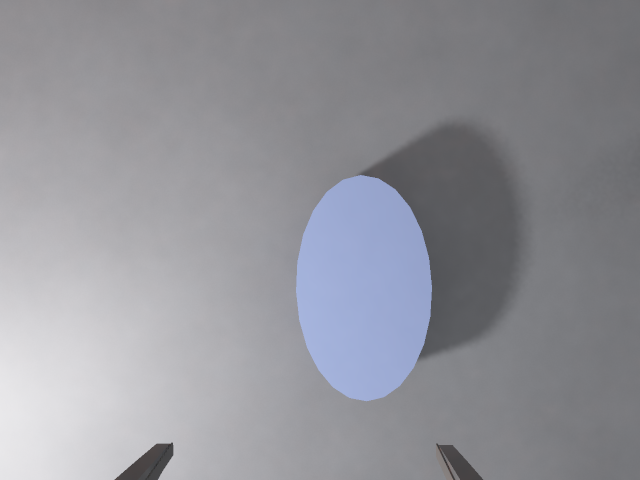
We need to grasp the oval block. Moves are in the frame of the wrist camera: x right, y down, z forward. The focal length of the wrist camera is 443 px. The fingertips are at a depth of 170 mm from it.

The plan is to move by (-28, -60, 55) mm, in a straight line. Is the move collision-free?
Yes

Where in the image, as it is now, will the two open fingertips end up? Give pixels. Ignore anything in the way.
(154, 280) and (352, 280)

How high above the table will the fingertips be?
67 mm

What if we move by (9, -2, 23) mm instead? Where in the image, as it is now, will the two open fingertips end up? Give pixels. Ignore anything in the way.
(210, 418) and (441, 419)
